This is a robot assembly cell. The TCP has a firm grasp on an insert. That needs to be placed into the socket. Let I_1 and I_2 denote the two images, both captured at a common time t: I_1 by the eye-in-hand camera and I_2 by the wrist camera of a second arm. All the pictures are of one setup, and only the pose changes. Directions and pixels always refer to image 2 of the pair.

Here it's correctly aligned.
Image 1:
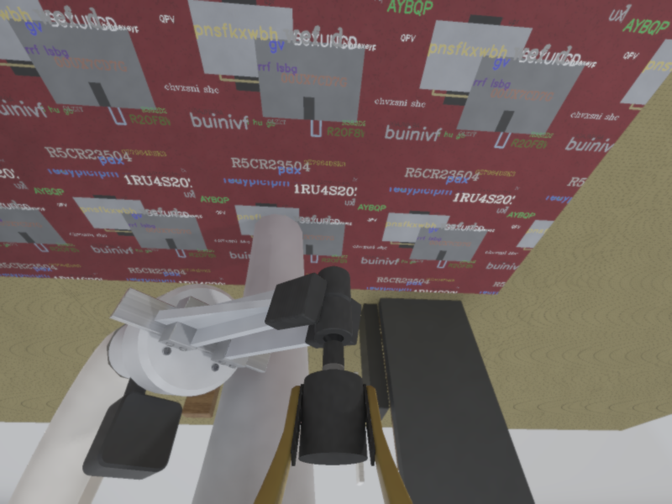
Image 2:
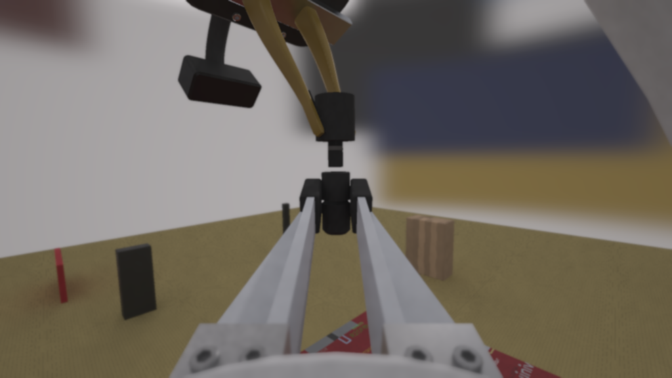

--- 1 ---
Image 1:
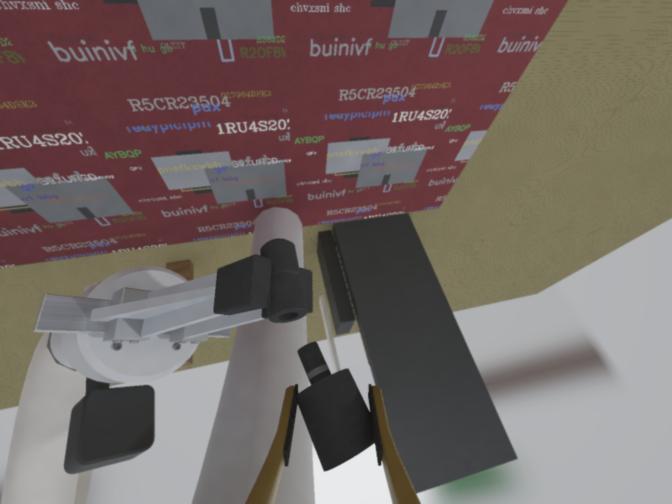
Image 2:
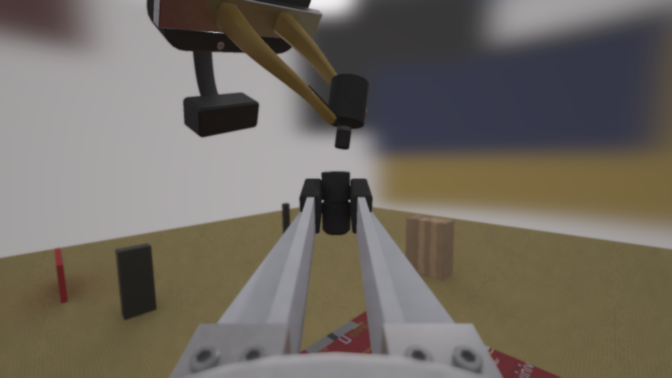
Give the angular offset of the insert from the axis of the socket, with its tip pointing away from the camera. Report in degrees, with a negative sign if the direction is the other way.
-10.5
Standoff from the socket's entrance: 12.8 mm

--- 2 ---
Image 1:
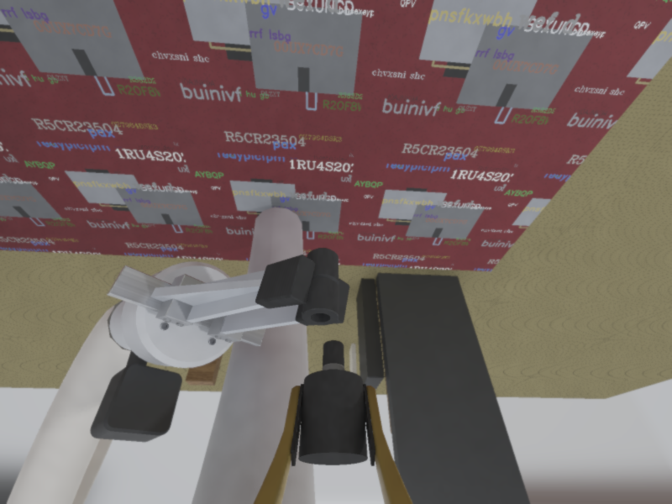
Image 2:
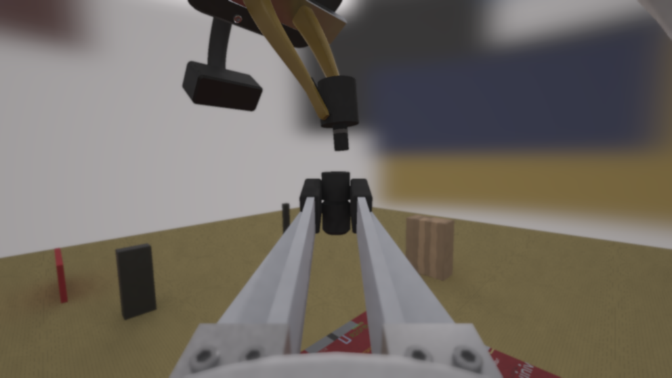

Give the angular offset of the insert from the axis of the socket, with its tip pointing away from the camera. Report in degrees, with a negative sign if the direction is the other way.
-3.4
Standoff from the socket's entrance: 11.4 mm
